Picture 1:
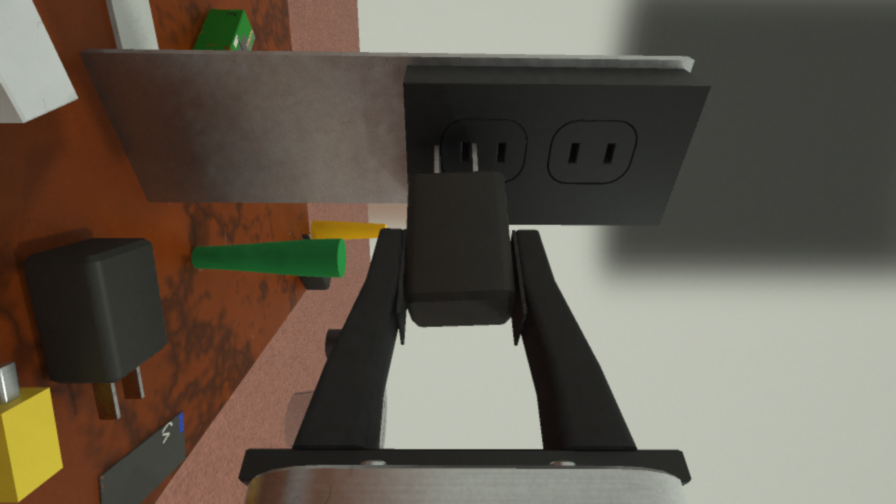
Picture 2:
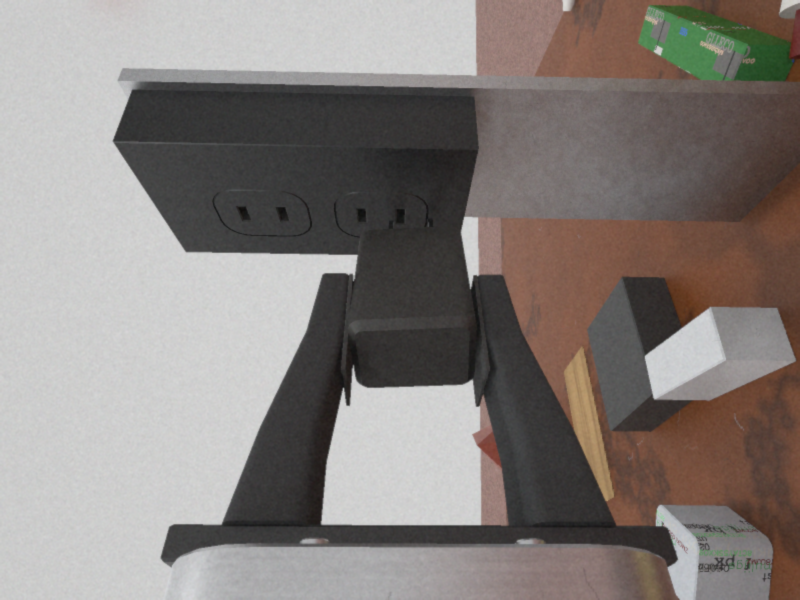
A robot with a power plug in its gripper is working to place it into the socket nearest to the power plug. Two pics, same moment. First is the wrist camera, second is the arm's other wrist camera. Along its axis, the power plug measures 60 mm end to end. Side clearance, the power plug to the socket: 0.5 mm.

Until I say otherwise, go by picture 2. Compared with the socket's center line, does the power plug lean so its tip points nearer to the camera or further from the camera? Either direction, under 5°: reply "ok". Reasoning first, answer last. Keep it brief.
If it were straight, the power plug would be seen about 54° from end-on
It's seen about 31° from end-on
Its back end leans 54 - 31 = 23° nearer to the camera, so its tip points further from the camera
=> Further
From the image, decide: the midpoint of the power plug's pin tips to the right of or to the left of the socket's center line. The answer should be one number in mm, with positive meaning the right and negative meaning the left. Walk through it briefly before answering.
Tip at (411, 227), socket at (381, 216)
Gap along the axis ≈ 2.5 mm
Pushed straight in, it lands at (411, 221)
Its miss has a component of 29.9 px to the right
Scale that way ≈ 3.03 px/mm
Offset = 29.9 / 3.03 = 9.9 mm
=> 9.9
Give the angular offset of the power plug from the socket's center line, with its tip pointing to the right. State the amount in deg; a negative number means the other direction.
0
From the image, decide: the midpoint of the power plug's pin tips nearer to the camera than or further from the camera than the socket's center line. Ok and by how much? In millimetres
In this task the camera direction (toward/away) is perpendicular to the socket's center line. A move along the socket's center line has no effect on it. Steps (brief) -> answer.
Picture 2: tip at (411, 227), socket at (381, 216)
Picture 1: tip at (455, 149), socket at (483, 152)
Let g be the gap along the axis, d the offset away from picture 2's camera, and s the offset to the right in picture 2
s ≈ 9.9 mm
In picture 2 it looks 3.1 mm out along the axis: 0.8 g + 0.61 d - 0.02 s = 3.1
In picture 1 it looks -2.8 mm out along the axis: 0.43 g - 0.88 d - 0.21 s = -2.8
Solving: g = 2.5 mm, d = 2.1 mm
=> Further, 2.1 mm
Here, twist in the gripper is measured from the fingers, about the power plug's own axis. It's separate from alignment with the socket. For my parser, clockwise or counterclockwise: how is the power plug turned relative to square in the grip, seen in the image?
counterclockwise
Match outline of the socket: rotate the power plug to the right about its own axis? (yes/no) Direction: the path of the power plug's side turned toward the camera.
Yes
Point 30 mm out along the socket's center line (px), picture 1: (491, 195)
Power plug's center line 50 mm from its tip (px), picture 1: (459, 280)
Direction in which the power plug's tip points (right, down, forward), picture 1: [-0.01, -0.87, 0.49]
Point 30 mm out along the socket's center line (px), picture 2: (378, 297)
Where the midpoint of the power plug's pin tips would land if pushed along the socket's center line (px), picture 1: (455, 146)
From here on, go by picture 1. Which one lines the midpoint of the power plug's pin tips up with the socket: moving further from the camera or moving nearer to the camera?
Further
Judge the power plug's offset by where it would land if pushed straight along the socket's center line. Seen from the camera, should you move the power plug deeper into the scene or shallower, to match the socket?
Deeper
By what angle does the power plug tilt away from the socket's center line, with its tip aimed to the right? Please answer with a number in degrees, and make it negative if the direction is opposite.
3
